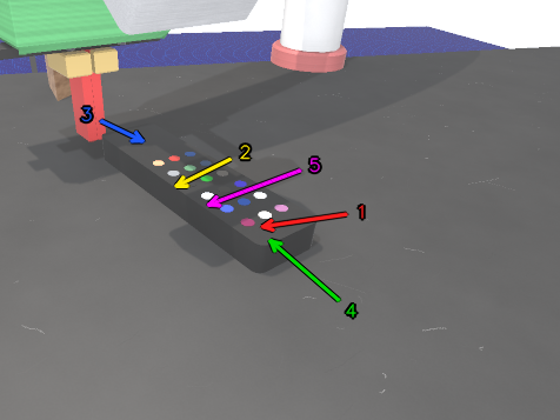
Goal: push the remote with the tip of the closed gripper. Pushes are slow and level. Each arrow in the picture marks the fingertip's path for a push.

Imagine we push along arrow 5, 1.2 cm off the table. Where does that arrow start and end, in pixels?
From (299, 170) to (209, 204)

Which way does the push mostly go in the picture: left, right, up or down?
left

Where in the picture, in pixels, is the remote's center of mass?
(193, 183)

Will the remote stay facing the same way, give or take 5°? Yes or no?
No
